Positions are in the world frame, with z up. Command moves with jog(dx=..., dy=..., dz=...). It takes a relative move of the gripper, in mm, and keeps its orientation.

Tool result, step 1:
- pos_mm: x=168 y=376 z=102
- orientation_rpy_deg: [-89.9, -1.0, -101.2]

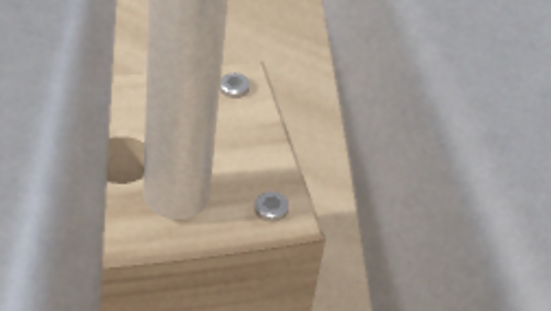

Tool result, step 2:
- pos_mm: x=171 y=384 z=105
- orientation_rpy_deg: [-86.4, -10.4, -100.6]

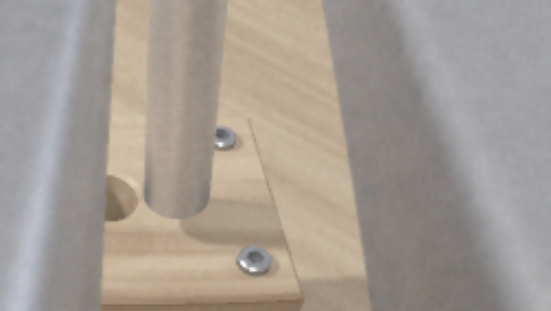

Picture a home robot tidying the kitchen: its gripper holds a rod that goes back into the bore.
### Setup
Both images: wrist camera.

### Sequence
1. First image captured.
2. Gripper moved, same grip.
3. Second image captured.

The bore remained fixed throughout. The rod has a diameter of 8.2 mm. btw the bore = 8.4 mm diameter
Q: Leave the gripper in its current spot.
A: jog(dx=0, dy=0, dz=0)

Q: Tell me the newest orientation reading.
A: [-86.4, -10.4, -100.6]
